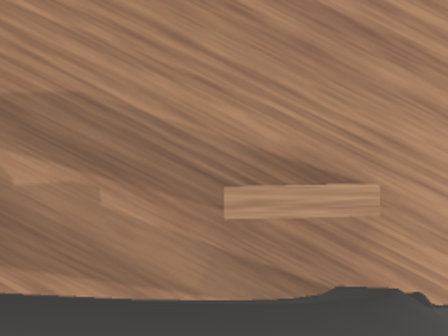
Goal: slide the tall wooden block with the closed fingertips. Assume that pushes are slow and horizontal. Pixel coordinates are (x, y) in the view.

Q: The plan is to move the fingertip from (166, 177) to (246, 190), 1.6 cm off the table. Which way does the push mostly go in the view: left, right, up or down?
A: right

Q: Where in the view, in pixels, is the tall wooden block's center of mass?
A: (306, 201)

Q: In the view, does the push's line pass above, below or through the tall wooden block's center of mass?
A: Through it

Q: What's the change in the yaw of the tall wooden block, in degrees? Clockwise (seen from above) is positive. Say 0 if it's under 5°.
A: 0
